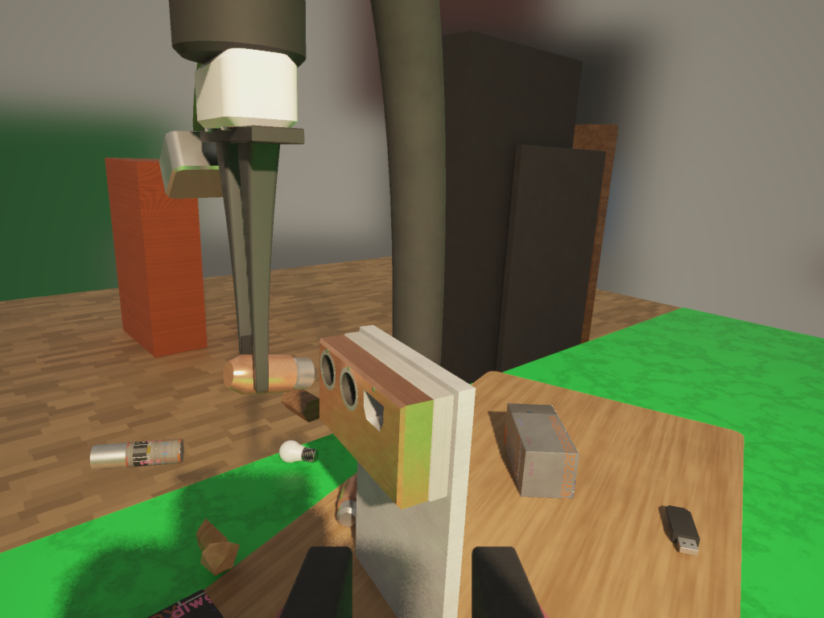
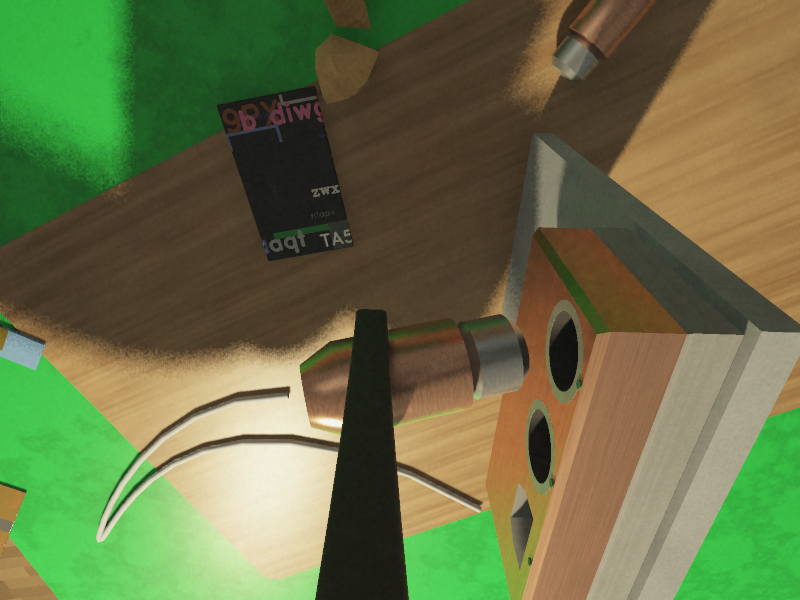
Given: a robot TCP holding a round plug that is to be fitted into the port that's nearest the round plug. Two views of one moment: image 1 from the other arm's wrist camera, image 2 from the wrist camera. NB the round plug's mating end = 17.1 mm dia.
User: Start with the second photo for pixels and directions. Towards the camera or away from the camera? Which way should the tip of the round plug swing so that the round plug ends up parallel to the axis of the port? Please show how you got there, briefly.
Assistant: If it were straight, the round plug would be seen about 74° from end-on
It's seen about 69° from end-on
Its tail end leans 74 - 69 = 5° towards the camera, so its tip points away from the camera
So: Towards
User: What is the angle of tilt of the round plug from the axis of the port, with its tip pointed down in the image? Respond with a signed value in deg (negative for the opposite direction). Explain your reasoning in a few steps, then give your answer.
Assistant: Tip at (517,349)
30 mm back along its center line: (385,378)
If it were straight, that would be at (381,346)
The difference has a component of 32.1 px down in the image
At about 4.69 px/mm, that's 32.1 / 4.69 = 6.8 mm
Its tail end leans asin(6.8 / 30) = 13° that way, so its tip points up in the image
So: -13
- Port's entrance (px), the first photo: (327,370)
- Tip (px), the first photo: (310,373)
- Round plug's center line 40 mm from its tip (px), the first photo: (241,374)
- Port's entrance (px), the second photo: (562,351)
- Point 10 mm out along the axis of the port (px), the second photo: (518,349)
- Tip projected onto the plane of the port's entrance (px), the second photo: (562,351)
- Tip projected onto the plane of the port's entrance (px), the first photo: (327,370)
